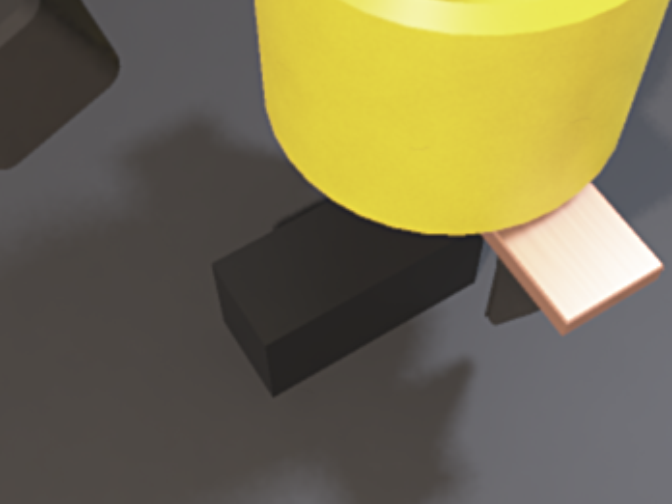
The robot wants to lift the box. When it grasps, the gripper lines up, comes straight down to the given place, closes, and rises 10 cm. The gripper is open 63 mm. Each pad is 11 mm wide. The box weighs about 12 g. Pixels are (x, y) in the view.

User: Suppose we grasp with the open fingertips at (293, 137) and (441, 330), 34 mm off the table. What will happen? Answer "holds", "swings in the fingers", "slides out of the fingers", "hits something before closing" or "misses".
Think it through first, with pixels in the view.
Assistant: Way in: clear.
Between the pads: nothing. They close 4 mm short of it.
Answer: misses
